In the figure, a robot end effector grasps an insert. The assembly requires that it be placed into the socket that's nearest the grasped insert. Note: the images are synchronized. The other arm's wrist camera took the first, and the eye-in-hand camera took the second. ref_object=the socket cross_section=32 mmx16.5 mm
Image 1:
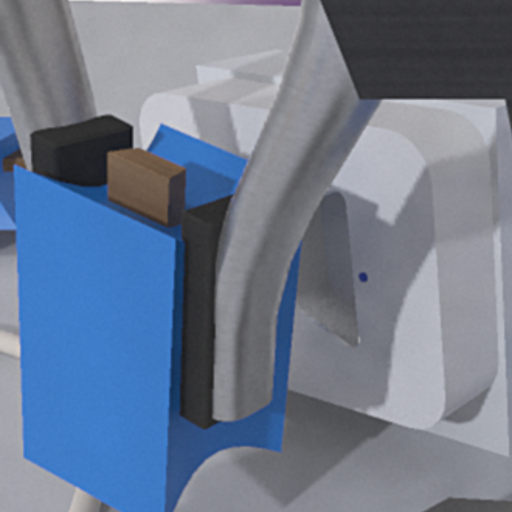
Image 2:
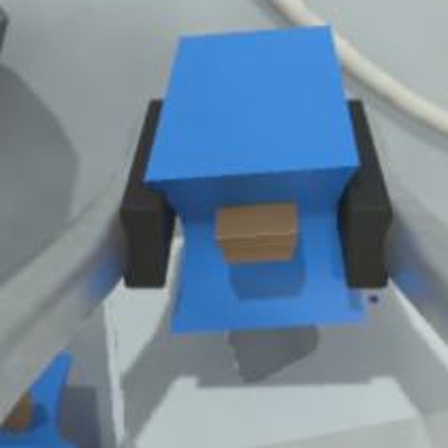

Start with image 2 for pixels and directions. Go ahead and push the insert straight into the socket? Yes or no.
No. Tilt the insert's tail end 5° right, pivoting on its leading end. Turn it 14° counterclockwise, as seen from its tail end. Shift the insert 0.0007 m left and 0.0028 m away from the camera. Then guide it straight in.
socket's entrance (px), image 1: [319, 266]
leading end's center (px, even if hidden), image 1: [263, 274]
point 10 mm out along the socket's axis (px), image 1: [280, 282]
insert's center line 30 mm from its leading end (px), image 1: [132, 339]
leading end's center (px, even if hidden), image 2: [271, 268]
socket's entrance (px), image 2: [267, 316]
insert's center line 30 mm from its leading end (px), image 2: [257, 128]
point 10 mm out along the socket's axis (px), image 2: [267, 275]
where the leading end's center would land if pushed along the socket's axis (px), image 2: [270, 326]
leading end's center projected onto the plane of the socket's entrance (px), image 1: [317, 252]
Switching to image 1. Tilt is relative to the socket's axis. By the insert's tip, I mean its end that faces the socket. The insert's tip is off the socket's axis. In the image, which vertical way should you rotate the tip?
Down
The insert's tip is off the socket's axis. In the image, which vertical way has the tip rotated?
Up
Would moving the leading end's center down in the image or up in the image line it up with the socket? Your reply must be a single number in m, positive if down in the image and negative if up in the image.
0.0026
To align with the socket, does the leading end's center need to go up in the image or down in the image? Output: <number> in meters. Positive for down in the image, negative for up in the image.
0.0026
